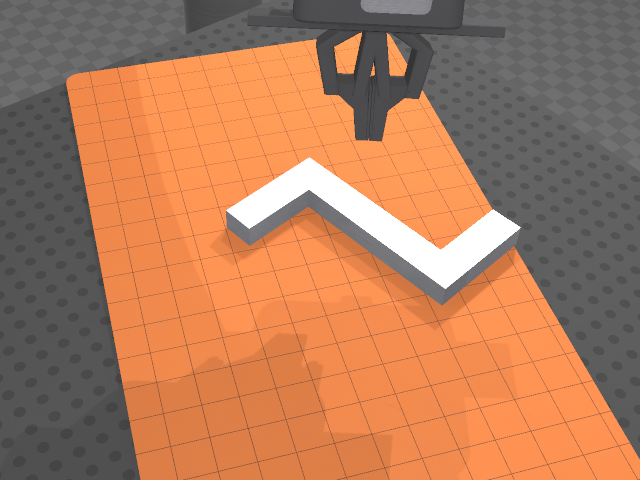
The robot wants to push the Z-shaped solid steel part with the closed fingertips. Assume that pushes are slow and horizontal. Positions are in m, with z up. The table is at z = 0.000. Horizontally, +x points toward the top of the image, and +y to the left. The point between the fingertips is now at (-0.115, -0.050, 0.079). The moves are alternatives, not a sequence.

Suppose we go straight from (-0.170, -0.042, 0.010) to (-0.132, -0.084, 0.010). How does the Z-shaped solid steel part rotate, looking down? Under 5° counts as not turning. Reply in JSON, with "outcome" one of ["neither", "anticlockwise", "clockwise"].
{"outcome": "anticlockwise"}

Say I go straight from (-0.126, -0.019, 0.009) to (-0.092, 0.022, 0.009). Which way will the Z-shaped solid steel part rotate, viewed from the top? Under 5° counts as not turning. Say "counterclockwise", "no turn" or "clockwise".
clockwise

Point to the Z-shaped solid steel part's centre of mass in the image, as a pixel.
(372, 227)

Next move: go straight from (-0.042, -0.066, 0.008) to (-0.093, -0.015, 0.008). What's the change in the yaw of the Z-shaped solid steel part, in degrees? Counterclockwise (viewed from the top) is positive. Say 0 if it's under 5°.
20

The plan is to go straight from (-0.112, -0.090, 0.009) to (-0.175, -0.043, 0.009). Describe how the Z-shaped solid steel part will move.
It slides, and turns clockwise by about 40° (seen from above).

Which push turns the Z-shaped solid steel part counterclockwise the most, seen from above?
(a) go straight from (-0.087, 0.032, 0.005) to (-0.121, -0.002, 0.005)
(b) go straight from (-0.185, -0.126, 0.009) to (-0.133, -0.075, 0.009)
(a)

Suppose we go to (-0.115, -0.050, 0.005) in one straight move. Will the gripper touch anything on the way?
Yes.

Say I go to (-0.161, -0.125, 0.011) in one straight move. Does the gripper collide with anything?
Yes.
